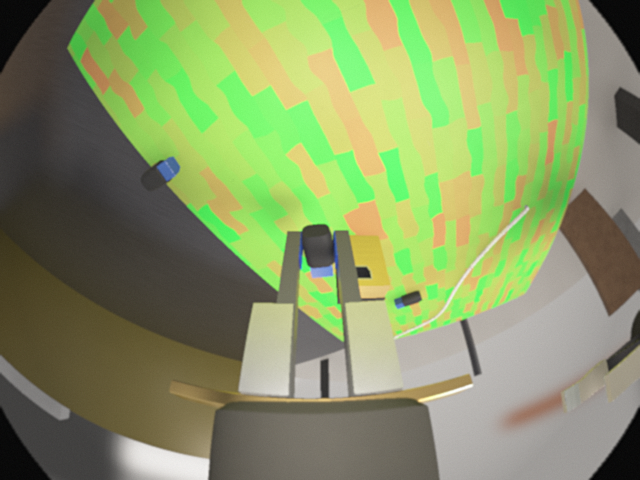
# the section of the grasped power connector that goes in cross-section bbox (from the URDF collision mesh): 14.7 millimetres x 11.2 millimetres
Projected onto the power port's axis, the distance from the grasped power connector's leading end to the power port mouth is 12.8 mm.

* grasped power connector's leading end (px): (322, 271)
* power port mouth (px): (361, 272)
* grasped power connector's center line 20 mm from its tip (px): (319, 251)
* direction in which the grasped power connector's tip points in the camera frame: [0.12, 0.75, 0.65]
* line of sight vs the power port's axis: 37.5 degrees
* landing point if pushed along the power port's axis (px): (321, 281)
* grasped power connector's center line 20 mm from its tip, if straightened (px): (323, 252)
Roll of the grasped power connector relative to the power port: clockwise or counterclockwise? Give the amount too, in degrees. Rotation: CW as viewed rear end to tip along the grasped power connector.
1.3 degrees counterclockwise
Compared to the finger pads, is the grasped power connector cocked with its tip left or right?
right
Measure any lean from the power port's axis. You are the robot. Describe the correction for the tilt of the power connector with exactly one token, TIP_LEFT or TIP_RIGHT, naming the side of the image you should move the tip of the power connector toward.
TIP_LEFT
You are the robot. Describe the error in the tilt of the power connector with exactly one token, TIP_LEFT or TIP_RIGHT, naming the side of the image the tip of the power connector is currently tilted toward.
TIP_RIGHT
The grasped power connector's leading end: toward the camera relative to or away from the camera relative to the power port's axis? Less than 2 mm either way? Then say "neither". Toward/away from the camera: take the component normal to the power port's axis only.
toward
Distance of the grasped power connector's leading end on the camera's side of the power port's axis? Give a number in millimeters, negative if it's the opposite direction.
15.0
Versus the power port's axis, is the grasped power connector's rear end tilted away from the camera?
yes
